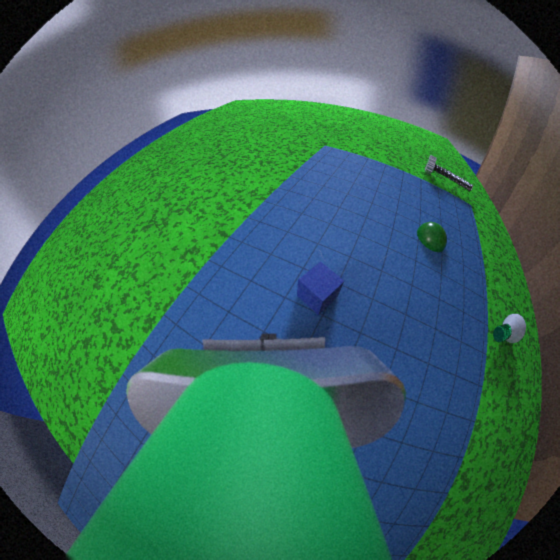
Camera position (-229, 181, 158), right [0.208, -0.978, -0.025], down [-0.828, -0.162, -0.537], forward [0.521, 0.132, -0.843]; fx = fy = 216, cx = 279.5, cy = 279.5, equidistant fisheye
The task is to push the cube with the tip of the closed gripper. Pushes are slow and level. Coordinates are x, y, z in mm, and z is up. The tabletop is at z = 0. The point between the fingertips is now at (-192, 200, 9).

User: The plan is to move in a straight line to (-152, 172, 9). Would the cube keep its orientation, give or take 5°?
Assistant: No

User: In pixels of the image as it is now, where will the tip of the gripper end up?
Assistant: (316, 301)

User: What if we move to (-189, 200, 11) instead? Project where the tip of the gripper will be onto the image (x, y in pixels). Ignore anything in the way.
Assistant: (269, 339)

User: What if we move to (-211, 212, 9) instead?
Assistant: (245, 366)

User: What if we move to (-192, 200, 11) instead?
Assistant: (269, 343)

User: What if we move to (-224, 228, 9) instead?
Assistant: (219, 377)
